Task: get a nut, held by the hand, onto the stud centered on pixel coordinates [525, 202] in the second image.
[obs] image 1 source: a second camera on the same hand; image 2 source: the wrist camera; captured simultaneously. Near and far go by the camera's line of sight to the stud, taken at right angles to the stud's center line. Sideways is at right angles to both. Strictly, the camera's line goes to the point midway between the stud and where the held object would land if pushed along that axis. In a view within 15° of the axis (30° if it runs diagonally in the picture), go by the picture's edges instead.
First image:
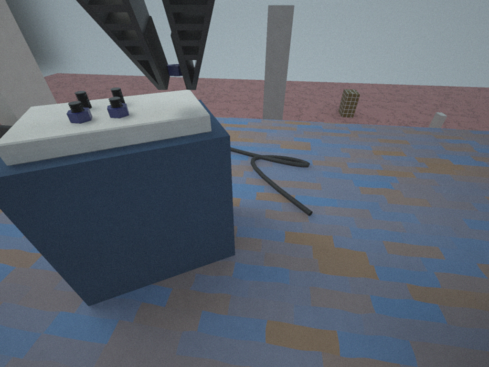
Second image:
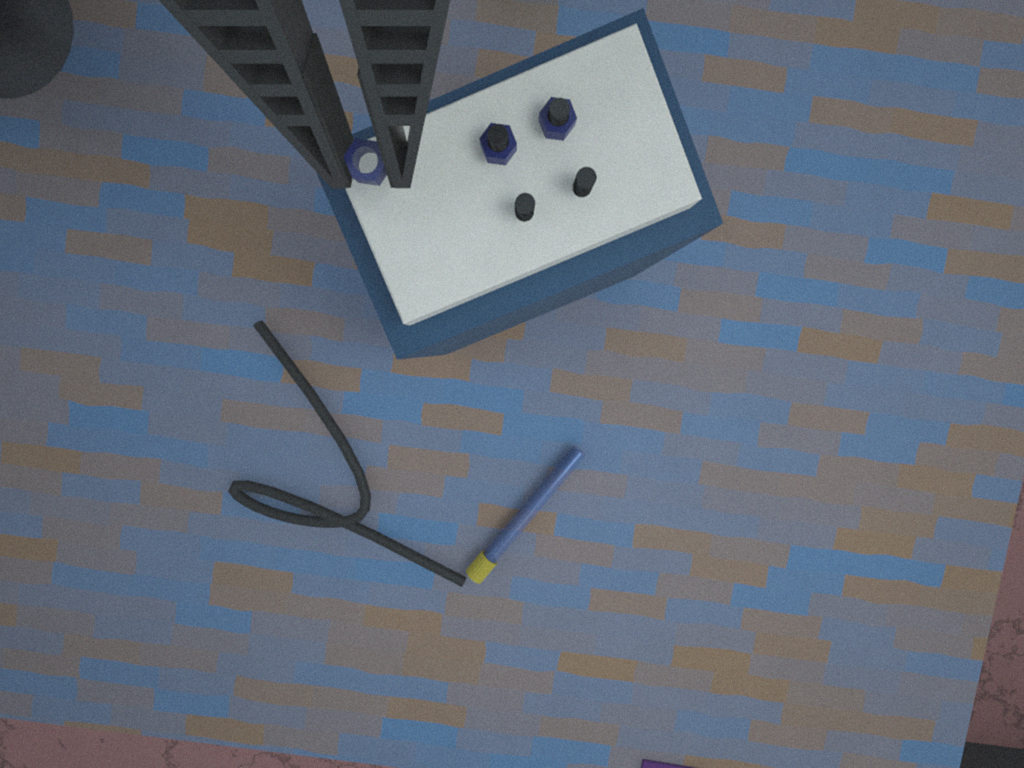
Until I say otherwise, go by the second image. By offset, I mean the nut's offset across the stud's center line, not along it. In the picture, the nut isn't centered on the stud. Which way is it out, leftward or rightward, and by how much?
Leftward, 36 mm
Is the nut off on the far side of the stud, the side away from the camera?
Yes
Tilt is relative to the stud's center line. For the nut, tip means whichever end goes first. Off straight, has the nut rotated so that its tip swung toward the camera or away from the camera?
Away from the camera
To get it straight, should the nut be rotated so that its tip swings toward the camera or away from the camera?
Toward the camera
